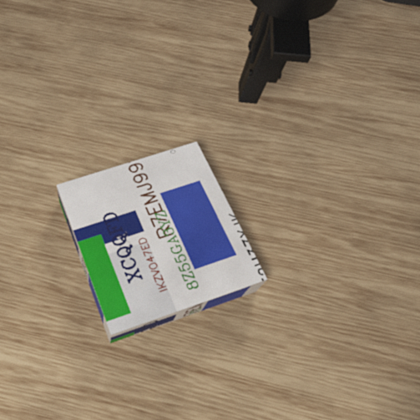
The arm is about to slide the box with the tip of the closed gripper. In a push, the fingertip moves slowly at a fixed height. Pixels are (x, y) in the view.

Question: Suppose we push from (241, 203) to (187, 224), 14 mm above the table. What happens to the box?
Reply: It slides along with almost no turn.

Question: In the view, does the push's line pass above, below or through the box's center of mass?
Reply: Through it

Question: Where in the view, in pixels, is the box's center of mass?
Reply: (155, 237)

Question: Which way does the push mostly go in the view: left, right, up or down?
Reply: left
